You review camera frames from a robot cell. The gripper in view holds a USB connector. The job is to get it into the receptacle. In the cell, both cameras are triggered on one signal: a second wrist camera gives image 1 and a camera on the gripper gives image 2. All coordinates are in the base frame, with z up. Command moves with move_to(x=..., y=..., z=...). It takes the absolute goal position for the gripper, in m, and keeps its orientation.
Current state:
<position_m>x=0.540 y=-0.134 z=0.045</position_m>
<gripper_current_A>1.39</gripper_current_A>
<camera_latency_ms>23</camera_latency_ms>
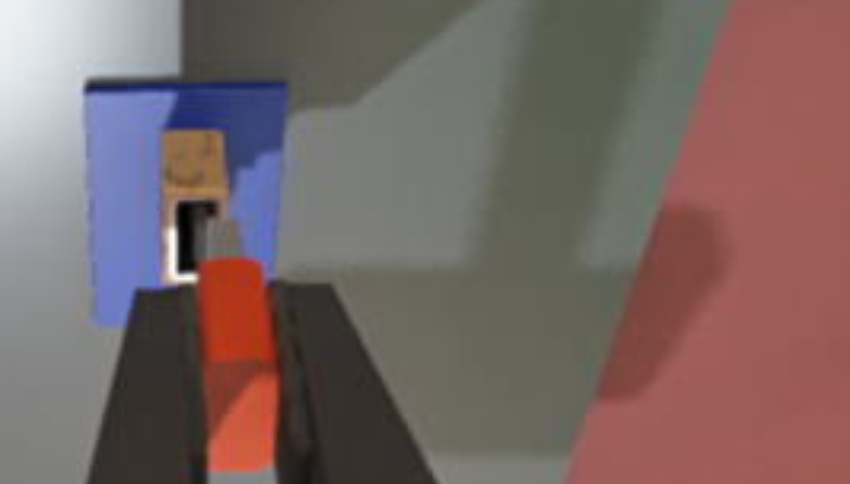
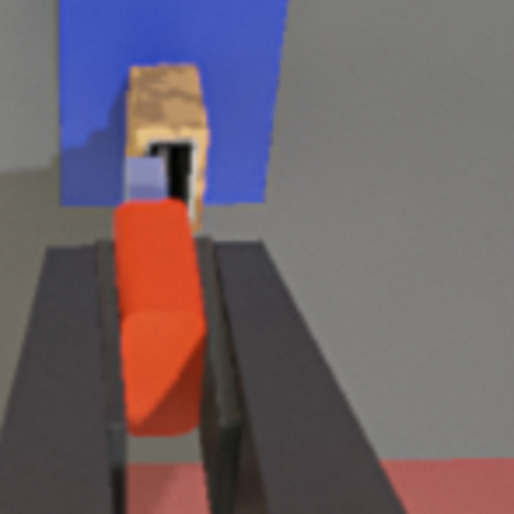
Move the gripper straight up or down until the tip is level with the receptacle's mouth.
move_to(x=0.540, y=-0.134, z=0.042)
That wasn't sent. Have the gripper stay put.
move_to(x=0.540, y=-0.134, z=0.045)
